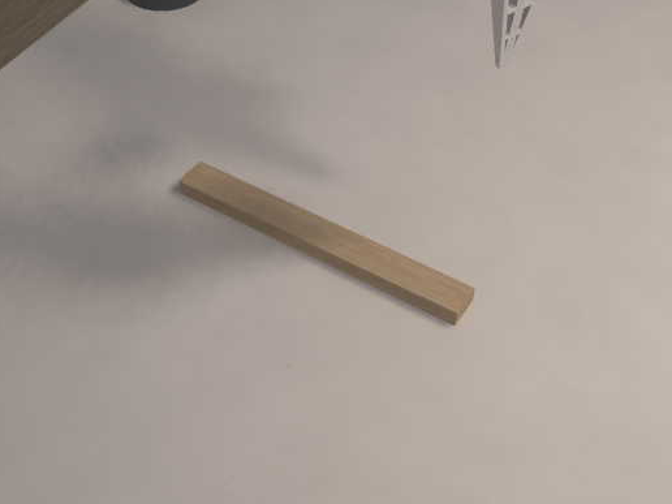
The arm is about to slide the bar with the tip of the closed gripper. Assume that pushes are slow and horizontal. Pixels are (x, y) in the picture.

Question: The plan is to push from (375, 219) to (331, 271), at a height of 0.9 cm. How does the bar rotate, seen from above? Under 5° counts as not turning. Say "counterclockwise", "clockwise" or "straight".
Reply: clockwise
